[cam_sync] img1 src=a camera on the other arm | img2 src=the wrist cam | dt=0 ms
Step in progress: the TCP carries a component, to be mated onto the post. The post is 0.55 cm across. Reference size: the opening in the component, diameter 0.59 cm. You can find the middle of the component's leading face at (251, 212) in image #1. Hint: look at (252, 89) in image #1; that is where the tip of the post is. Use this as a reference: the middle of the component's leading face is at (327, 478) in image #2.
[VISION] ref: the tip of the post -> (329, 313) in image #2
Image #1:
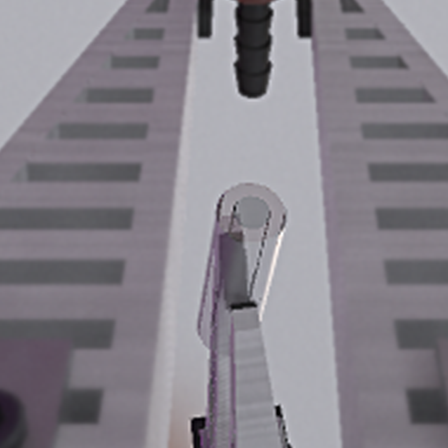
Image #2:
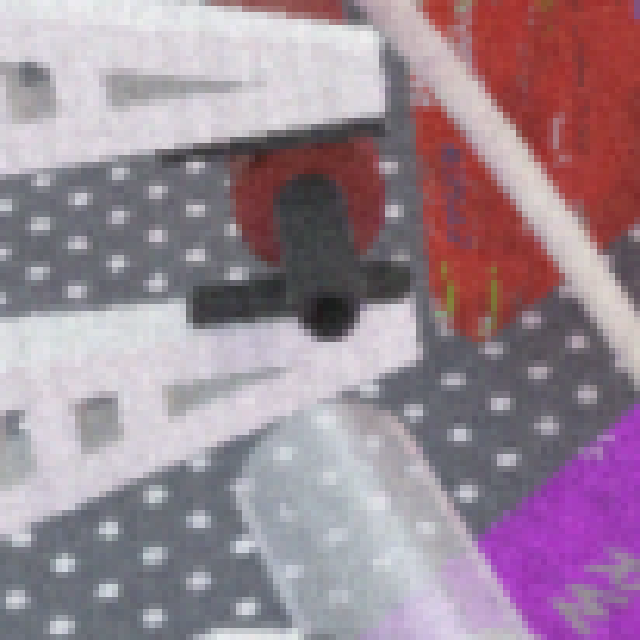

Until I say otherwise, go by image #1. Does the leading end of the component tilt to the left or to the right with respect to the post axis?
Right
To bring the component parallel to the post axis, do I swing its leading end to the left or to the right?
Left
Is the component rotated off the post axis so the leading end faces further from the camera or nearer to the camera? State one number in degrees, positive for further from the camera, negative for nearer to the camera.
-11
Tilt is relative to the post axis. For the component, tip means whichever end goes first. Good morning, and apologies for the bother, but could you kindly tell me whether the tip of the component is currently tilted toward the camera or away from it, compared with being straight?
Toward
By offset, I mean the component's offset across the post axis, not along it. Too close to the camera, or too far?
Too close.
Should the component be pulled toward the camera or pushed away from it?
pushed
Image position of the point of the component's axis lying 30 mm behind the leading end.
(231, 305)
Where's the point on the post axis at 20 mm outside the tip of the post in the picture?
(251, 187)
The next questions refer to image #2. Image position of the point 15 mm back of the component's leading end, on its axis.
(403, 617)
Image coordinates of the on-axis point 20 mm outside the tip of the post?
(353, 449)
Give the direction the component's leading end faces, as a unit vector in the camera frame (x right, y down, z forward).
[-0.30, -0.55, 0.78]
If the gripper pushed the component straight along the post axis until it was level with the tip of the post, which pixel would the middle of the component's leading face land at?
(301, 315)
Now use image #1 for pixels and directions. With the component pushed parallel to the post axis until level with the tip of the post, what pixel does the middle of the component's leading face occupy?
(253, 97)
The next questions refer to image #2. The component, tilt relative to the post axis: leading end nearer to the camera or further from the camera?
Nearer
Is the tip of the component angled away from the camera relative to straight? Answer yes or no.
no
